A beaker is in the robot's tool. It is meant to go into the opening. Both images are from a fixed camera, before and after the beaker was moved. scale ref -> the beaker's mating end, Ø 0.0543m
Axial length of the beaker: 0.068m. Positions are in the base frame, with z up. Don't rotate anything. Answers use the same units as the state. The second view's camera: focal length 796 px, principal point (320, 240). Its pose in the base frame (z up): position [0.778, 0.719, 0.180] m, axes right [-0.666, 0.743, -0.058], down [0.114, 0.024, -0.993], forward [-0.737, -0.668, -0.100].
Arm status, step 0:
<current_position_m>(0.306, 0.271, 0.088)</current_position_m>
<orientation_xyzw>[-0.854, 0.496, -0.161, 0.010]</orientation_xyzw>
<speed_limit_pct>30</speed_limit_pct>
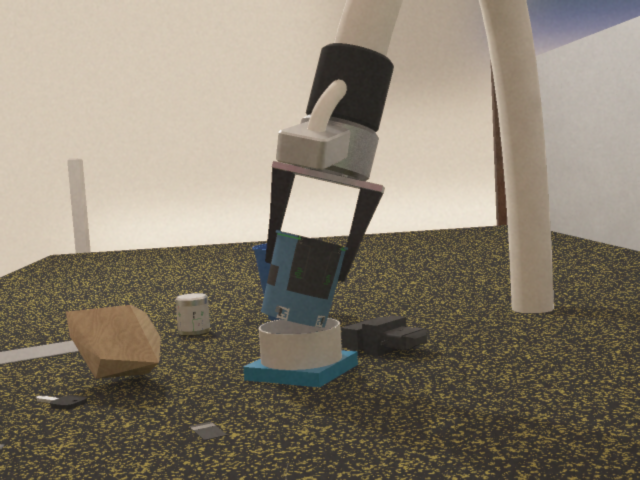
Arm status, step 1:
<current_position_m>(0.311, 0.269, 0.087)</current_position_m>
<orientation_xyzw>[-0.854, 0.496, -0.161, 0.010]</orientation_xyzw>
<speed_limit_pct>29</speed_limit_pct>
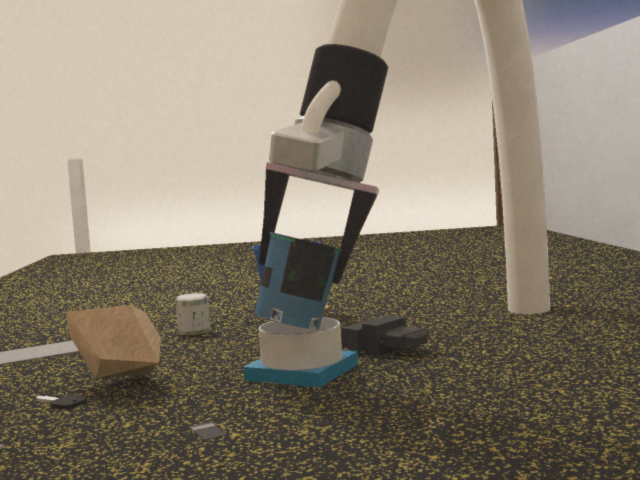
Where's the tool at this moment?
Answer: (0.311, 0.269, 0.087)
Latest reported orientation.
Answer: [-0.854, 0.496, -0.161, 0.010]
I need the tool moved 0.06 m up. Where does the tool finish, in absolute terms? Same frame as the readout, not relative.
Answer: (0.311, 0.269, 0.147)
